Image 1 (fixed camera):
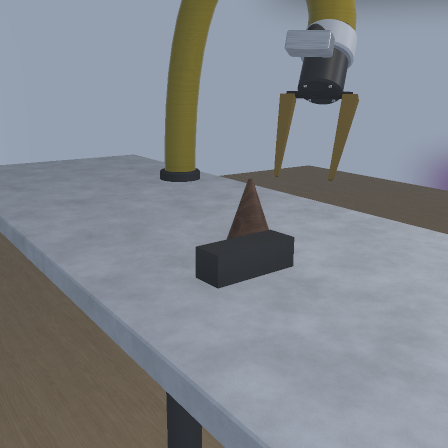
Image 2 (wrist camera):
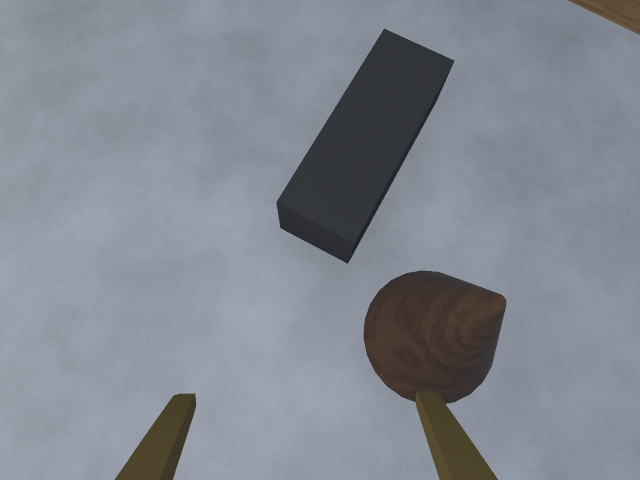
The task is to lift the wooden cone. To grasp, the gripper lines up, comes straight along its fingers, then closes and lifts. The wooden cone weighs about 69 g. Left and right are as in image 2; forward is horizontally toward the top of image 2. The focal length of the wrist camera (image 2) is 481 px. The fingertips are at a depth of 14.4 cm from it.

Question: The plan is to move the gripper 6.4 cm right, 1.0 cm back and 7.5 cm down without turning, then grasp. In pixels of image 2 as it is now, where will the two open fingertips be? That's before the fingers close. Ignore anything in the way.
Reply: [376, 420] and [523, 419]

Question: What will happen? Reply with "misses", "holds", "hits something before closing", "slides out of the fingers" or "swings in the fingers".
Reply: misses

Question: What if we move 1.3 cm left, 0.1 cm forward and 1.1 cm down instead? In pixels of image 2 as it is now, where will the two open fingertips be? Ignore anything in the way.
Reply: [161, 394] and [367, 392]

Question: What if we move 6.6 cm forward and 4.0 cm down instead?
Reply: [229, 233] and [386, 233]

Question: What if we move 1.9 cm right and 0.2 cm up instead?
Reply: [259, 399] and [480, 397]

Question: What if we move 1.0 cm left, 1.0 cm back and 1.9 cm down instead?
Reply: [176, 431] and [376, 429]
